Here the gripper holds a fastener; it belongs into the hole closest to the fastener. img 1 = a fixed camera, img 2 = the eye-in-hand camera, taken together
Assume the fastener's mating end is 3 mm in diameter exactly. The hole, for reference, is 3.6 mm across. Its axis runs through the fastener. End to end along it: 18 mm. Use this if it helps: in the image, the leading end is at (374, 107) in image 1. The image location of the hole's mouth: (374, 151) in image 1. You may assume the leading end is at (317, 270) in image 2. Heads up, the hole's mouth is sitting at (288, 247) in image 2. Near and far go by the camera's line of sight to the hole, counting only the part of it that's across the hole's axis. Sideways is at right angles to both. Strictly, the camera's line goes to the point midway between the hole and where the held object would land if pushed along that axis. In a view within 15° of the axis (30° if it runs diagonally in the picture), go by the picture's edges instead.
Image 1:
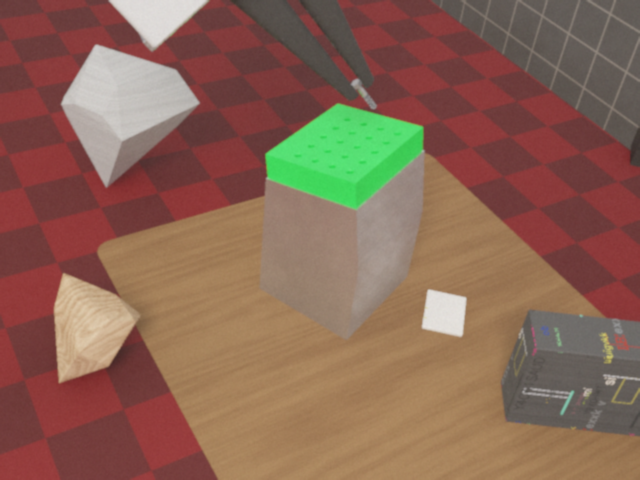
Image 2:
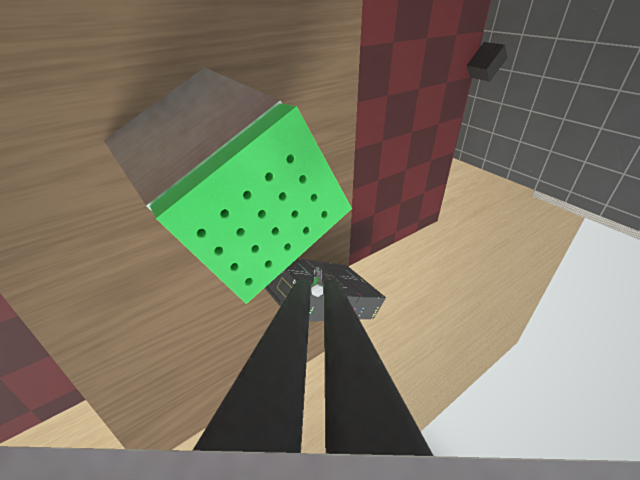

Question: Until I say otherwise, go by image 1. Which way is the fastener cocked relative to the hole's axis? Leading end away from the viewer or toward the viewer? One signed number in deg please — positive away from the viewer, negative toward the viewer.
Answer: 8.1

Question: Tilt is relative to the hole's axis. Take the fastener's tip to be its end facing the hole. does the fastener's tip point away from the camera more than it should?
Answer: yes

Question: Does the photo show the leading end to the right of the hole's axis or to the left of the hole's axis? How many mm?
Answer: right, 0.1 mm

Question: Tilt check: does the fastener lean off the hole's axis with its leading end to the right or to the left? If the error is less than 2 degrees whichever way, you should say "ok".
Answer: right

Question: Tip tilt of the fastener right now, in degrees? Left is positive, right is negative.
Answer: -31.8°

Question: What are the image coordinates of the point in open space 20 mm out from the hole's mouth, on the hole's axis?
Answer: (374, 118)

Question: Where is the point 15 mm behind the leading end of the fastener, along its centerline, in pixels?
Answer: (358, 86)

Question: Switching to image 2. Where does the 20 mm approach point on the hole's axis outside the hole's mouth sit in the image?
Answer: (309, 265)

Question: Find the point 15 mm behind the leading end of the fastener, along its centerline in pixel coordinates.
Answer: (317, 287)

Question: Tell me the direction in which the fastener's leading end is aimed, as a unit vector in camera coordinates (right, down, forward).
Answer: [0.00, -0.32, 0.95]

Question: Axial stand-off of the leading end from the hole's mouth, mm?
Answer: 25.8 mm

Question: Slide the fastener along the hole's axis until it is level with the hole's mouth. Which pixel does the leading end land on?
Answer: (288, 245)

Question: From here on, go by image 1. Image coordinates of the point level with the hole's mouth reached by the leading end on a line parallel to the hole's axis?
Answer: (374, 151)

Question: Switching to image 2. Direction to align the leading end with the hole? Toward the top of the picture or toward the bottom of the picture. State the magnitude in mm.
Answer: down, 0.7 mm
